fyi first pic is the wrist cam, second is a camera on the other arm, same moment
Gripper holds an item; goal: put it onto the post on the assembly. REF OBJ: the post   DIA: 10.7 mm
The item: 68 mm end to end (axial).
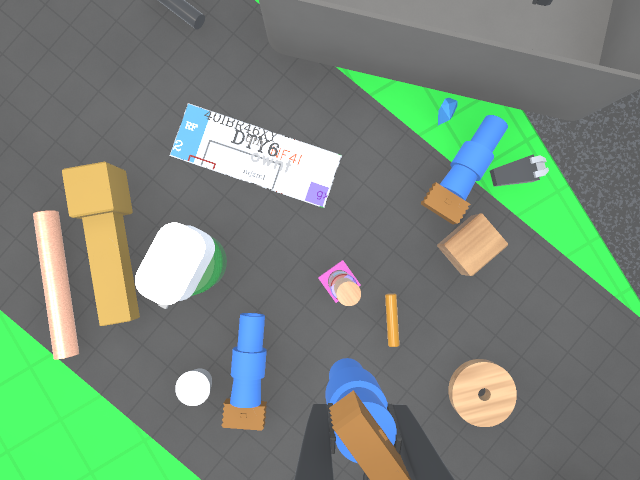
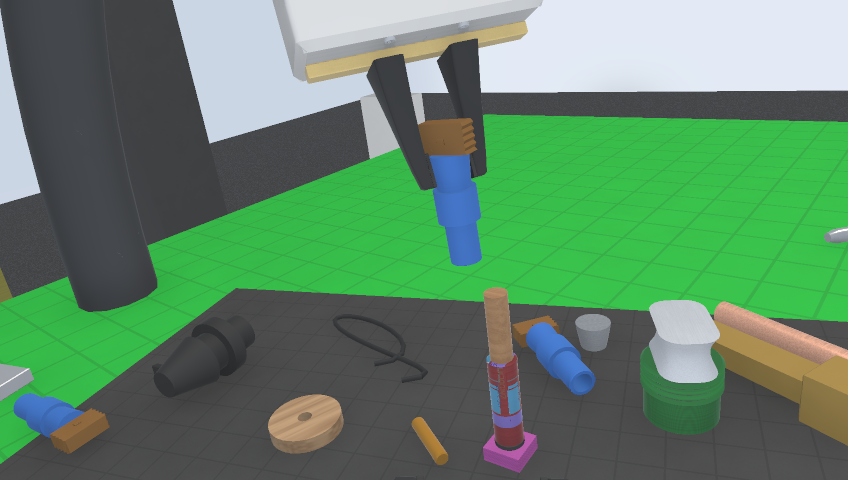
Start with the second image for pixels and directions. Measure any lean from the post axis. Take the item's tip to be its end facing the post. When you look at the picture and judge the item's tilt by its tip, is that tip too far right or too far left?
The tip is too far right.

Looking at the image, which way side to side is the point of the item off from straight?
Right

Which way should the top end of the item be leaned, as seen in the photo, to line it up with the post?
Right

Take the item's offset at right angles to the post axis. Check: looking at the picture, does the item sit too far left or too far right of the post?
Too far left

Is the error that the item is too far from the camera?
Yes
